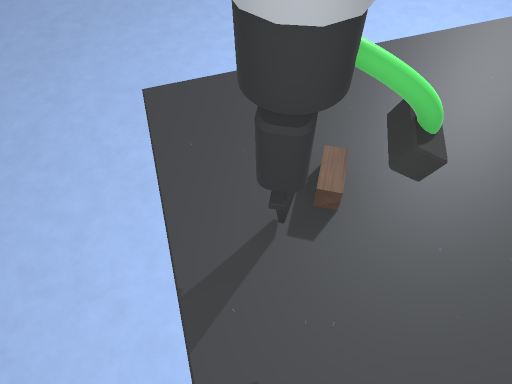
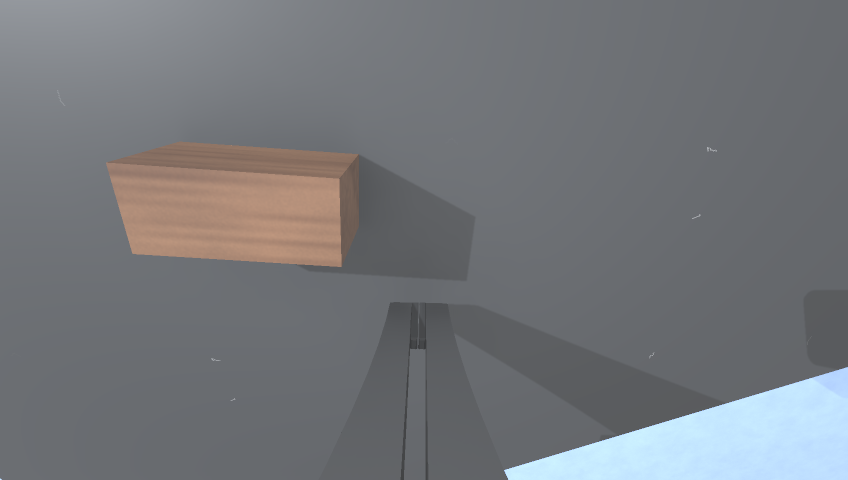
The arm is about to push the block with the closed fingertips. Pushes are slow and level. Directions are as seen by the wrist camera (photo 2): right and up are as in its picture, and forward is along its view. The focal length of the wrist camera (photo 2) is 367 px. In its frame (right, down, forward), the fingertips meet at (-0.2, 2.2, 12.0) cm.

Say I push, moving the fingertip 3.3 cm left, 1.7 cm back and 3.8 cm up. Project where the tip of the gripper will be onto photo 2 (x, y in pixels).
(300, 182)

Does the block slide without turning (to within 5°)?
No.
